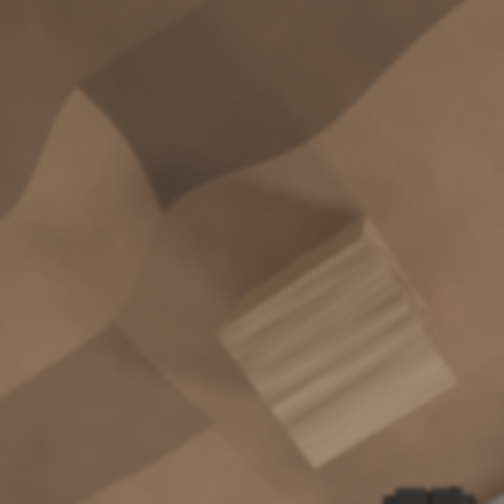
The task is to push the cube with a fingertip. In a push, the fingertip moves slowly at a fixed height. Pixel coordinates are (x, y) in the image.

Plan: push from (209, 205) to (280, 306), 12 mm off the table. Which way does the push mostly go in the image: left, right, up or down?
down

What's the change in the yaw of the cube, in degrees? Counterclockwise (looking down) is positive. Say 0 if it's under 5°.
6
